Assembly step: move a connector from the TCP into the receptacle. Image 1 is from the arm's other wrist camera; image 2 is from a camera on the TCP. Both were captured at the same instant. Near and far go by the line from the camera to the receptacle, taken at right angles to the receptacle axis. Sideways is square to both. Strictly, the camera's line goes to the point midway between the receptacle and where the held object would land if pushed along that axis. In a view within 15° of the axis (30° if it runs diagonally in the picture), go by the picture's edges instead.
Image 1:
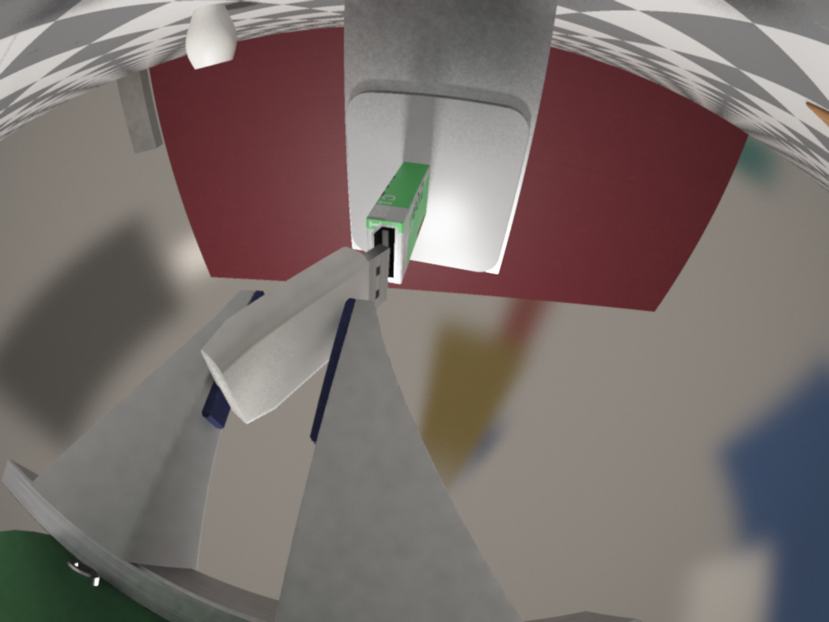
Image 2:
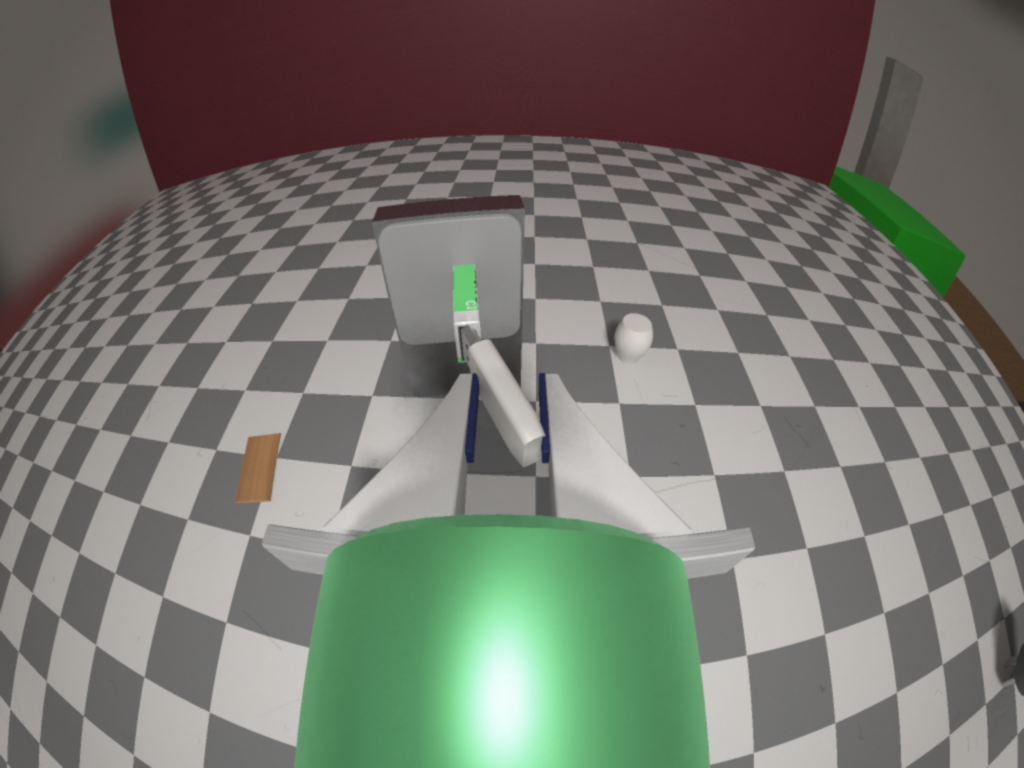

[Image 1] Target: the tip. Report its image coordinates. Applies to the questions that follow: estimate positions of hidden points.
[381, 270]
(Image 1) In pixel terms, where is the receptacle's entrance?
[384, 253]
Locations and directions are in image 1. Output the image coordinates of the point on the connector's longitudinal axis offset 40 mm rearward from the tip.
[238, 379]
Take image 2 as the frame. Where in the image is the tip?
[468, 340]
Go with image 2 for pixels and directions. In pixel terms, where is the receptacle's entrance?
[468, 343]
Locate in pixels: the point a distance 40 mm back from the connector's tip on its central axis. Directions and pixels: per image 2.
[528, 443]
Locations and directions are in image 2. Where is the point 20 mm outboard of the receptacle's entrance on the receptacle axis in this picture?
[471, 389]
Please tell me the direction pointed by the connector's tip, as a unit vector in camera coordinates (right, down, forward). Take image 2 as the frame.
[-0.46, -0.74, 0.49]
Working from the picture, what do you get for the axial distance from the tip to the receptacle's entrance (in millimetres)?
2 mm
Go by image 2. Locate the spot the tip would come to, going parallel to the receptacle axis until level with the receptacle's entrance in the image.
[468, 335]
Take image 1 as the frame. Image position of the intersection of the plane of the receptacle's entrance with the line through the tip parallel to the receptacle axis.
[383, 264]
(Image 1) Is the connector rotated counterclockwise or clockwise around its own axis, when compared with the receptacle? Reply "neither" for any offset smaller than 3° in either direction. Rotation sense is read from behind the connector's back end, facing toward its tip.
neither
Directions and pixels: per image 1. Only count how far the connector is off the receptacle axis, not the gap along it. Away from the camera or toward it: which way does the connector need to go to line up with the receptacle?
toward
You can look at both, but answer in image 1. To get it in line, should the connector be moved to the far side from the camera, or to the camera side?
To the camera side, 3 mm.
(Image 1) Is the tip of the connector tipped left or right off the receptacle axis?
Right
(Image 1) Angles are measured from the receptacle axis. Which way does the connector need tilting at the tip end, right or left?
Left
